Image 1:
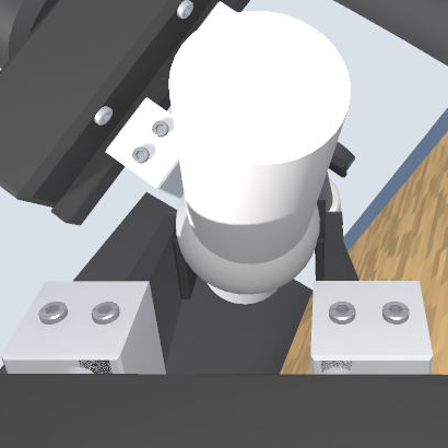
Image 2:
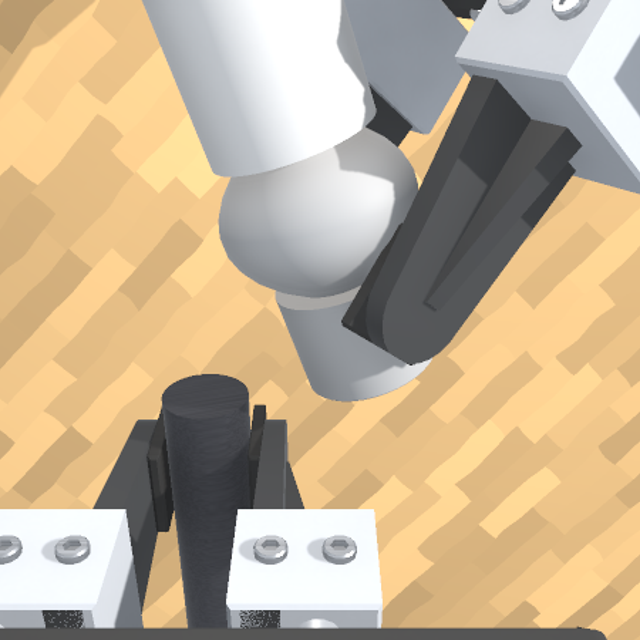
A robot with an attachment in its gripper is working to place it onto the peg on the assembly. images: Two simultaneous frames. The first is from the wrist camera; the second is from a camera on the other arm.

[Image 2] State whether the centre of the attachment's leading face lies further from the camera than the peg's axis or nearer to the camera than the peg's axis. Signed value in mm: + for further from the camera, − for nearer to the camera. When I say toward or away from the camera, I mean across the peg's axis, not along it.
+2
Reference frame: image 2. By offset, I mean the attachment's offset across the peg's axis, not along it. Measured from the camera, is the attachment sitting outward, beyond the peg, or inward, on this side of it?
Outward
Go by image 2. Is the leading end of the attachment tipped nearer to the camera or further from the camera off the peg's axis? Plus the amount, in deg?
0 deg
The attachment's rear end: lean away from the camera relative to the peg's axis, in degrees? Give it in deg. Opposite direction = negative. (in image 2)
0
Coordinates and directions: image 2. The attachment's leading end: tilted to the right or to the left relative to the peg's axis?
right
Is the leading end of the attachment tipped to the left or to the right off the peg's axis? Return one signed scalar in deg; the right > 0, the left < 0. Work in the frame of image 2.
+19
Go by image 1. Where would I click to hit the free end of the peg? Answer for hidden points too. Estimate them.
(299, 168)
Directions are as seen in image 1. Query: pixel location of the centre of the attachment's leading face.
(245, 261)
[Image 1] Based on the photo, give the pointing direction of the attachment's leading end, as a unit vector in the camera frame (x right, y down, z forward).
[-0.13, 0.44, 0.89]
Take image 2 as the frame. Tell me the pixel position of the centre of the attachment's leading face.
(372, 363)
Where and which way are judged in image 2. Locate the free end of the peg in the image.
(205, 395)
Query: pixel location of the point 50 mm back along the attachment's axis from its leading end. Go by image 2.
(253, 27)
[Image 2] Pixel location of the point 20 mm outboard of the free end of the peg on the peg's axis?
(195, 272)
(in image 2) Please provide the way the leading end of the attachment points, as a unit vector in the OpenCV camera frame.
[0.32, 0.80, 0.50]
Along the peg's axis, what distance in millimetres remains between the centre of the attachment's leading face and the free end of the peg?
4 mm
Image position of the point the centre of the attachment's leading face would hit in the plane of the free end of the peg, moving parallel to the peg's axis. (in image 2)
(371, 385)
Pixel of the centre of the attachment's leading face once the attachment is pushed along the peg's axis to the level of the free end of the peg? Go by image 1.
(247, 261)
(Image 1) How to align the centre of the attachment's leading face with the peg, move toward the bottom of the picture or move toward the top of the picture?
up
